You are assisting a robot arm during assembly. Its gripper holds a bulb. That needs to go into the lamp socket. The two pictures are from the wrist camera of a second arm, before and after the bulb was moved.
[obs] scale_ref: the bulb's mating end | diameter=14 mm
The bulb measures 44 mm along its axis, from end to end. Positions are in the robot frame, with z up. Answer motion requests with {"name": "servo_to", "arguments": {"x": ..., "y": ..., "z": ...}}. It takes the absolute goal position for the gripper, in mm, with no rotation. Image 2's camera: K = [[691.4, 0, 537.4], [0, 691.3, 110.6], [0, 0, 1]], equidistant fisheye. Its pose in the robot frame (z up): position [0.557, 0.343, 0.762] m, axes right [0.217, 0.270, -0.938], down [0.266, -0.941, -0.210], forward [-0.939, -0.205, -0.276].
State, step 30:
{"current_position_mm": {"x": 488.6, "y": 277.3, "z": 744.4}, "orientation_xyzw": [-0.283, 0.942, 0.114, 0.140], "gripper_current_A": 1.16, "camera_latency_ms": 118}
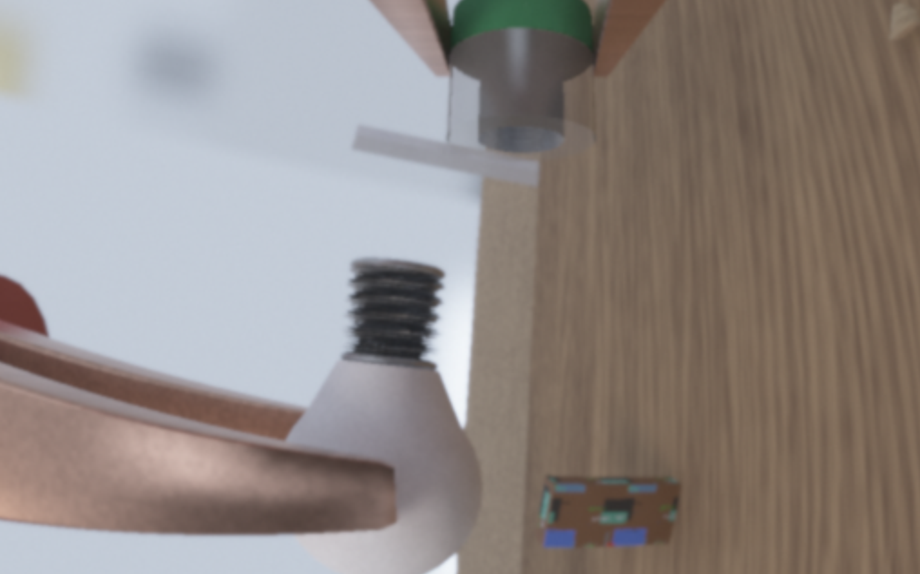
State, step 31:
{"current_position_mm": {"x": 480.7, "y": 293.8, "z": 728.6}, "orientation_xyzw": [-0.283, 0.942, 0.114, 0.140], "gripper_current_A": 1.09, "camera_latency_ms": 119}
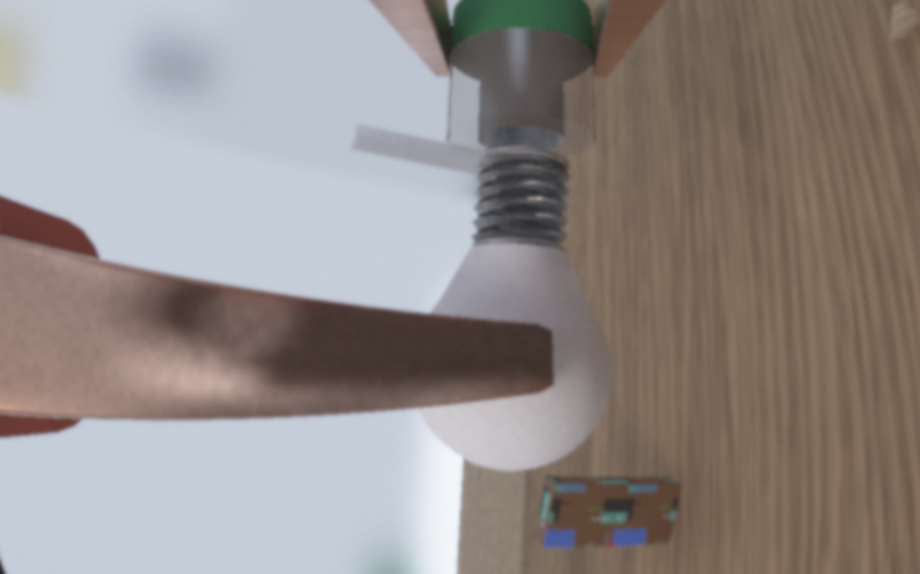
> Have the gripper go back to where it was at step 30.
{"name": "servo_to", "arguments": {"x": 488.6, "y": 277.3, "z": 744.4}}
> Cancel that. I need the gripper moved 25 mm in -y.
{"name": "servo_to", "arguments": {"x": 480.7, "y": 268.8, "z": 728.6}}
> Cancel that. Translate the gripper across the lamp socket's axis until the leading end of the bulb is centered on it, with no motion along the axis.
{"name": "servo_to", "arguments": {"x": 468.7, "y": 285.8, "z": 724.6}}
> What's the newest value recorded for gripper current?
1.09 A
